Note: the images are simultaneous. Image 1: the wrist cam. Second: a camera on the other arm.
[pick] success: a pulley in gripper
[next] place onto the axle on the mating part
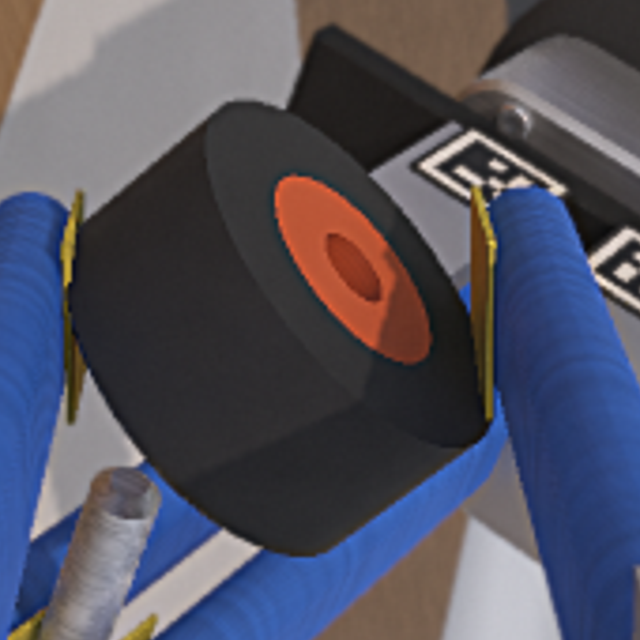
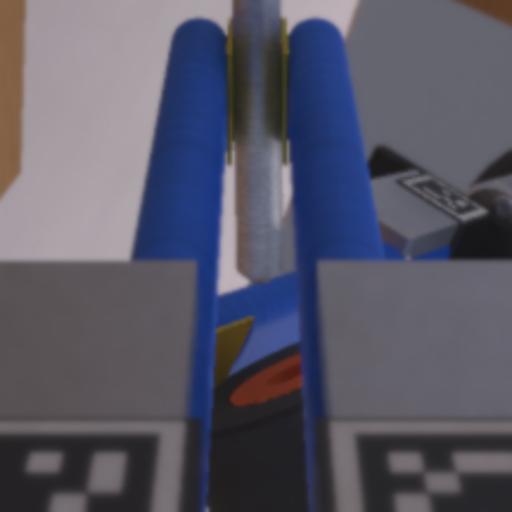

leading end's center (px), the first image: (207, 382)
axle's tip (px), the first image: (130, 481)
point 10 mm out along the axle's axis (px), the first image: (159, 399)
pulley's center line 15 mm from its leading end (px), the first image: (338, 280)
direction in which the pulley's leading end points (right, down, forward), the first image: [-0.71, 0.61, 0.34]
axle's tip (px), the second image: (259, 276)
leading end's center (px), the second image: (289, 373)
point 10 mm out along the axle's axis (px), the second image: (260, 342)
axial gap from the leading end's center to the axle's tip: 15.3 mm
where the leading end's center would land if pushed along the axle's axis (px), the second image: (288, 274)
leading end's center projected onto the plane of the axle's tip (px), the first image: (160, 510)

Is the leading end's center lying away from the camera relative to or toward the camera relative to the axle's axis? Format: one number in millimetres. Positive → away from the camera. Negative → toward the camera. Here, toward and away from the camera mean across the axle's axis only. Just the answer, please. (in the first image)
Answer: -2.1

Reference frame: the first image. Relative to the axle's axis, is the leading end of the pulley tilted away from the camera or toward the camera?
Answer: toward

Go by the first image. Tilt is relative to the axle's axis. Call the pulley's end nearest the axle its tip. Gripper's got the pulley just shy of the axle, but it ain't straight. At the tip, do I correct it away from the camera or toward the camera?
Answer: Away

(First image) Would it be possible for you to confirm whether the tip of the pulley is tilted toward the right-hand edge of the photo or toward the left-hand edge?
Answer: It is tilted toward the left-hand edge.

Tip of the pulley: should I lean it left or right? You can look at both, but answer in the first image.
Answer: Right.
